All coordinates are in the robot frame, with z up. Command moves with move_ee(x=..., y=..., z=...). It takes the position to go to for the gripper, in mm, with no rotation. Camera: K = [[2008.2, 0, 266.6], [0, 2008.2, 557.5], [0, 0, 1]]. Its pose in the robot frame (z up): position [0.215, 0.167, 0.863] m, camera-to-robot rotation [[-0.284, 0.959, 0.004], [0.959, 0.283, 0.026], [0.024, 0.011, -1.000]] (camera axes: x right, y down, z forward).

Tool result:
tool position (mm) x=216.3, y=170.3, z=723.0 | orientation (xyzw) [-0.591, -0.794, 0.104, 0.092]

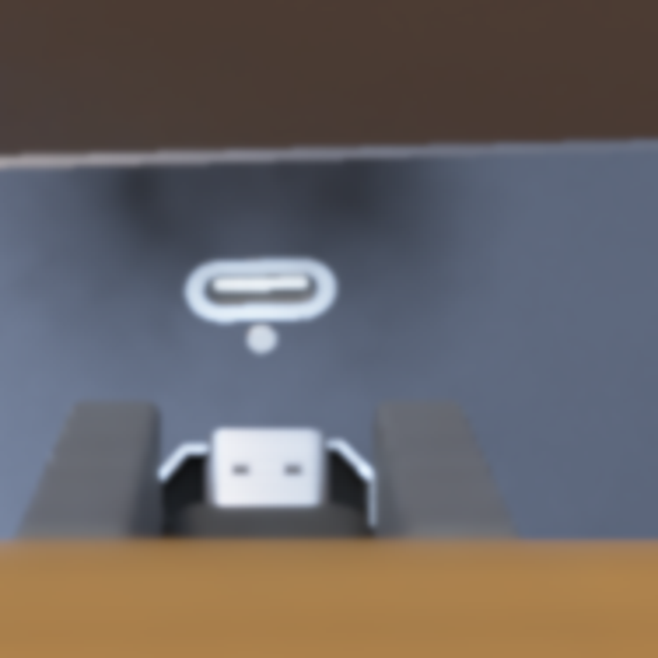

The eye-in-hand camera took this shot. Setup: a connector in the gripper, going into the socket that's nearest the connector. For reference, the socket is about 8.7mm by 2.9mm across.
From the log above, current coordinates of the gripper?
x=216.3, y=170.3, z=723.0

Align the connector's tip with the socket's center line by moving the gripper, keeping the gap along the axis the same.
move_ee(x=213.7, y=169.5, z=725.4)

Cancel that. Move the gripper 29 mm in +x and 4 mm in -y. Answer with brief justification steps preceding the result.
Now at x=216.3, y=170.3, z=723.0
Move by x=29.0, y=-4.0, z=0.0
x: 216.3 + 29.0 = 245.3
y: 170.3 - 4.0 = 166.3
z: 723.0 + 0.0 = 723.0
Final answer: move_ee(x=245.3, y=166.3, z=723.0)

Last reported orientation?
[-0.591, -0.794, 0.104, 0.092]
